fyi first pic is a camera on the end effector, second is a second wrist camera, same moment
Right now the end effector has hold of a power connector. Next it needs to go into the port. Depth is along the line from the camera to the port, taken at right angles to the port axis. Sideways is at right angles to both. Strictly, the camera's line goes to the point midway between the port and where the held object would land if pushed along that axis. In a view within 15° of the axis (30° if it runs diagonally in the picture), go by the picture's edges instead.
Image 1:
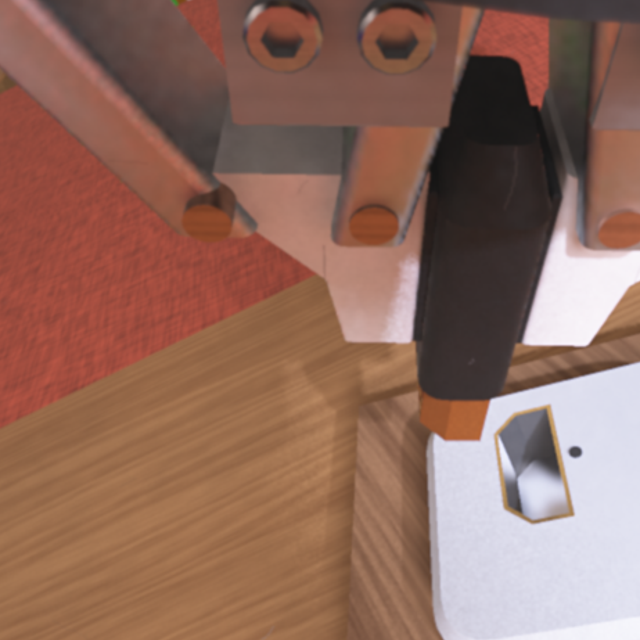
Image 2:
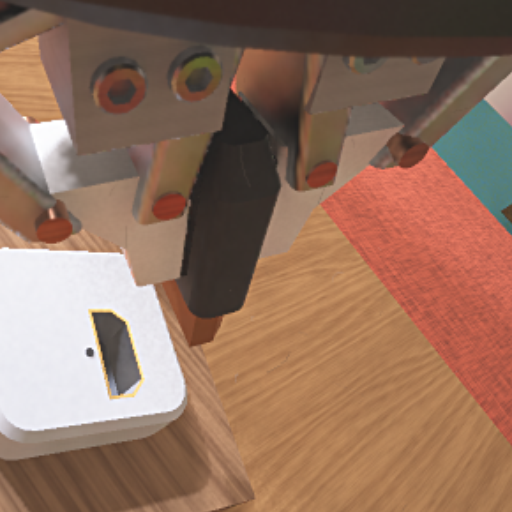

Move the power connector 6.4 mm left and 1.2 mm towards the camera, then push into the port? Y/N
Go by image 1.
No. That move goes the wrong way. Swing the power connector's back end 21 degrees left and 15 degrees away from the camera, pivoting on its tip. Move the power connector 6.4 mm right and 1.2 mm towards the camera. Then push it straight in.
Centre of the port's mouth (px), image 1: [529, 463]
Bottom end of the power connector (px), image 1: [445, 381]
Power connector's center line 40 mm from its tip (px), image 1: [485, 146]
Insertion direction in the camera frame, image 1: [0.39, 0.73, 0.57]
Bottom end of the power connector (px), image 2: [189, 303]
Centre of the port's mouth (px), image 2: [117, 350]
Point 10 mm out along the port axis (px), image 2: [137, 330]
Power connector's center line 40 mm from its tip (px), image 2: [218, 144]
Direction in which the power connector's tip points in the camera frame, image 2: [-0.01, 0.67, 0.74]
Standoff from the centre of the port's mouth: 21.4 mm
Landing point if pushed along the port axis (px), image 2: [141, 348]
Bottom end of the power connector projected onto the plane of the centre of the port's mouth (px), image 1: [488, 473]
